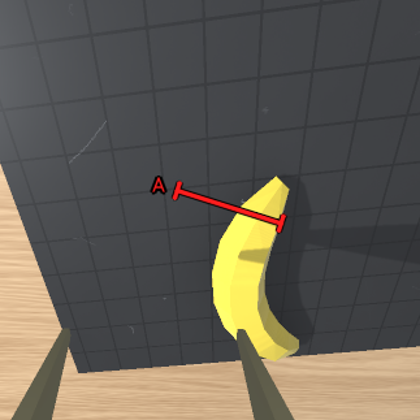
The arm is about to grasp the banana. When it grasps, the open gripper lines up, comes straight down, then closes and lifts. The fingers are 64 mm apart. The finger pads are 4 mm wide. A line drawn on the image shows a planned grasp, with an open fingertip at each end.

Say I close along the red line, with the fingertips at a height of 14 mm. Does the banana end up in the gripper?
No.
